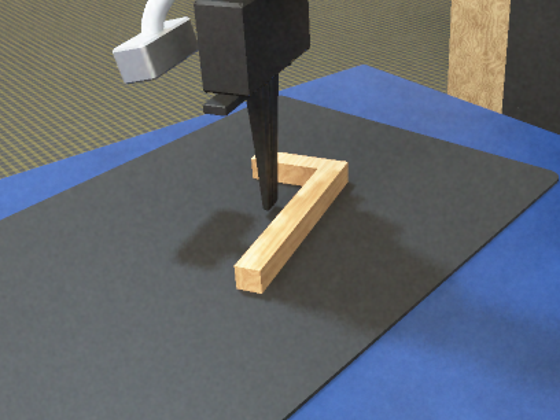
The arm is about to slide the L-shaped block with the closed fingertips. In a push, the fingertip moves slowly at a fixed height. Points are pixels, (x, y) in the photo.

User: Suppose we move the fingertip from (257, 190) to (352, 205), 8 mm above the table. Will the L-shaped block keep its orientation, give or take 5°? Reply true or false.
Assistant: false
